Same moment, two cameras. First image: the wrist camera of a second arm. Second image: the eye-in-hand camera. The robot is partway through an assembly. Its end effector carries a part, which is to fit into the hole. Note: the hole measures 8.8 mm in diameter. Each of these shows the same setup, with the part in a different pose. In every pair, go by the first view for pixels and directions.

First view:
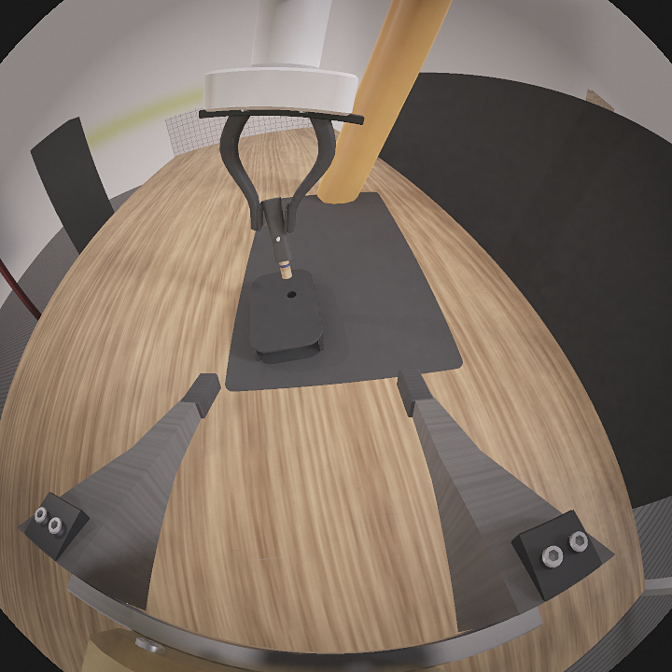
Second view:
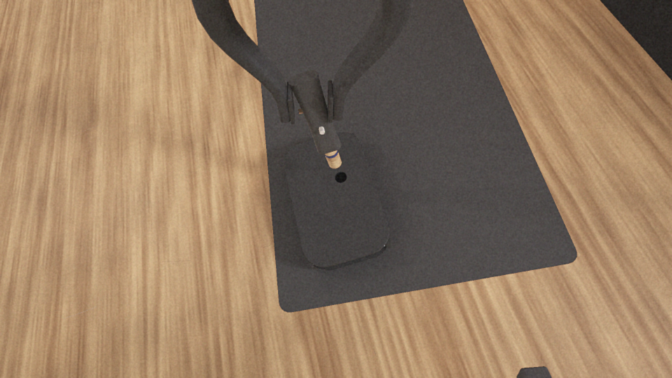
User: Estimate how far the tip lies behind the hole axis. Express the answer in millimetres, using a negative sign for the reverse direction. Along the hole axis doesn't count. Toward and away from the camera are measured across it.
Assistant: 1.3
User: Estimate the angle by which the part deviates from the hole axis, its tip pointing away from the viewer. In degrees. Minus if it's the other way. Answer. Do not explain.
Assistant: -15
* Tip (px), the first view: [287, 276]

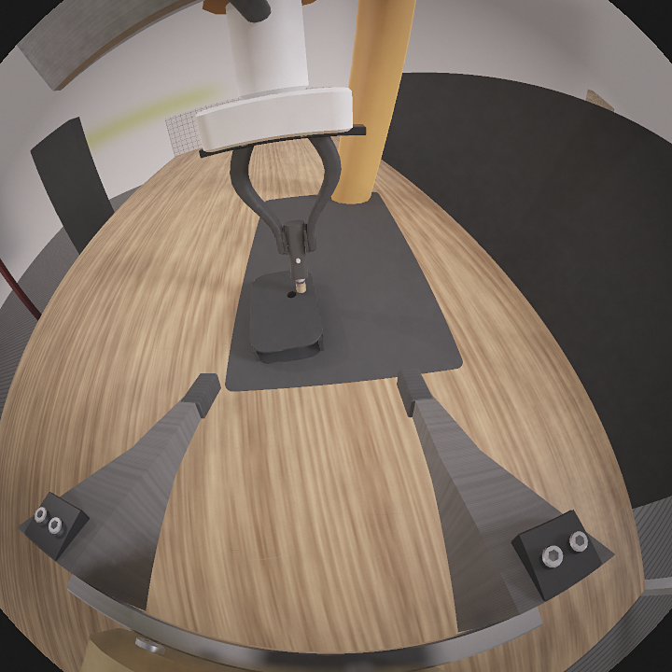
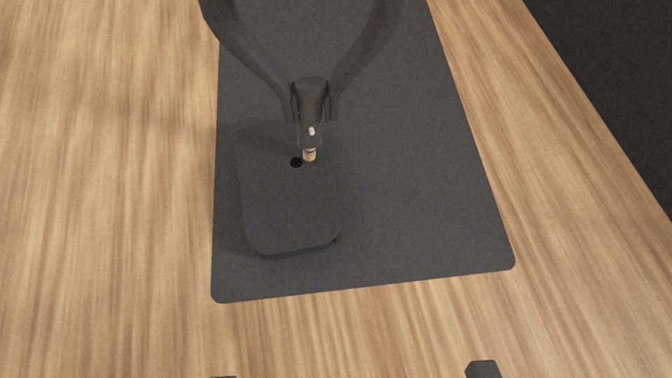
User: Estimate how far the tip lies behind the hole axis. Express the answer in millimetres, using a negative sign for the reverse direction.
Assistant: 2.0
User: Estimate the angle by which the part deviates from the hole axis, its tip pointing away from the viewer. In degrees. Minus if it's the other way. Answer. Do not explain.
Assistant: -1
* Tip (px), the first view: [301, 290]

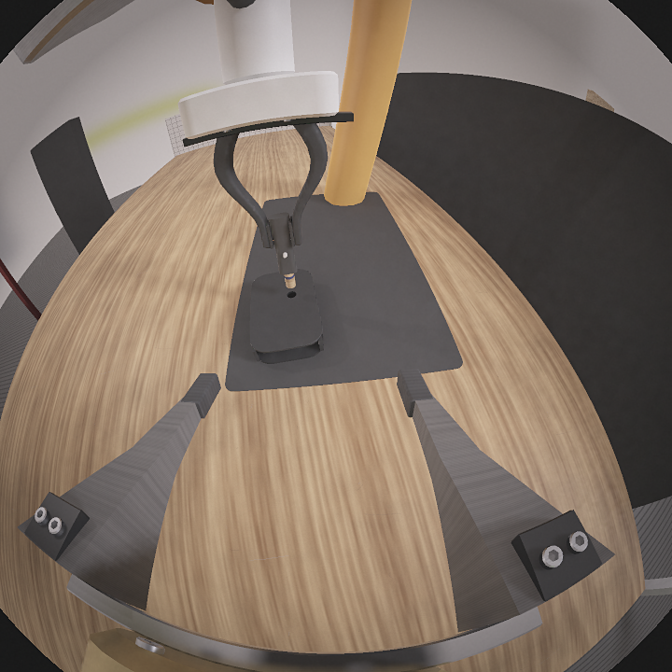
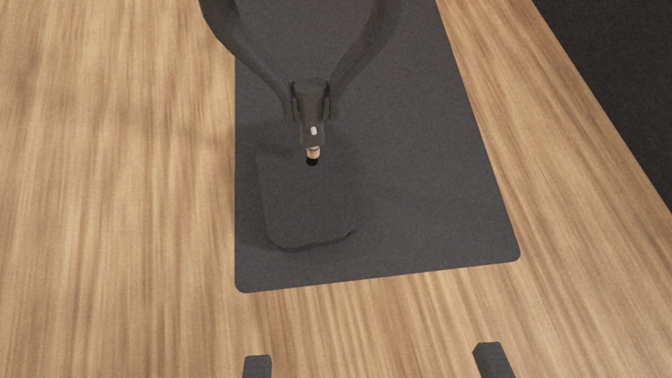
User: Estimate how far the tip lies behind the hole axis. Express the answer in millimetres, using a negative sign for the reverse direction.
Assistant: -0.8
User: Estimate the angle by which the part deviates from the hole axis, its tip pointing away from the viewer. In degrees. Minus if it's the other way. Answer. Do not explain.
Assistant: 0
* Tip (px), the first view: [291, 285]
